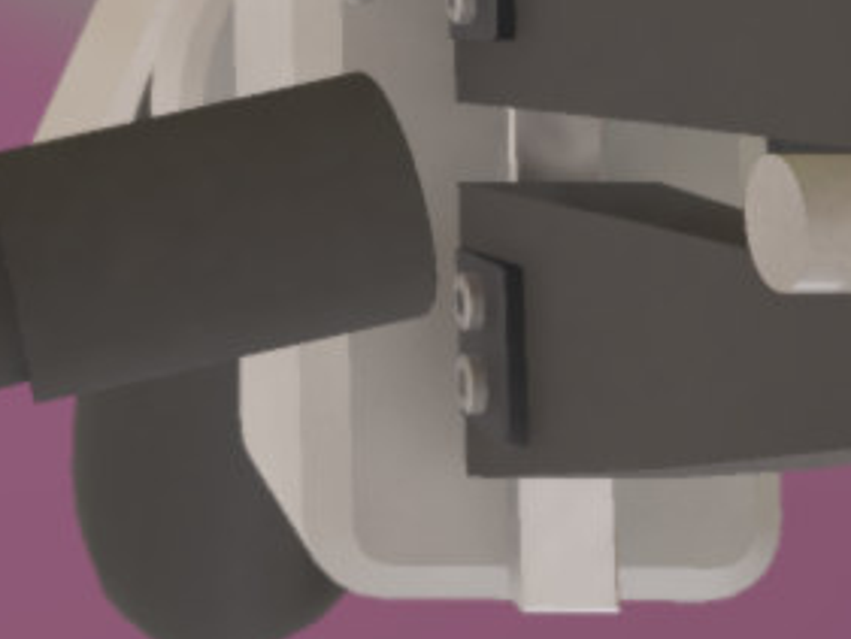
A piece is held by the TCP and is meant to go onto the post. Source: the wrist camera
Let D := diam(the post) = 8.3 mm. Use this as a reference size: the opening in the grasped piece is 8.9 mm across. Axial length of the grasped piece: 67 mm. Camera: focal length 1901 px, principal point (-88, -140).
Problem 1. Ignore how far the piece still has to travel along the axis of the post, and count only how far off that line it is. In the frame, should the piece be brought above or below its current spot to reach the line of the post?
Below

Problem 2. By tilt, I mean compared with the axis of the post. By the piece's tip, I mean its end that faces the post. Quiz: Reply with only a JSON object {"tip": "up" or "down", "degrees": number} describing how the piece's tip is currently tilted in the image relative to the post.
{"tip": "up", "degrees": 12}

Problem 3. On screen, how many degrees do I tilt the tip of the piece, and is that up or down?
12°, down

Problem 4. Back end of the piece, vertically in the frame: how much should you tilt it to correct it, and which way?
12°, up
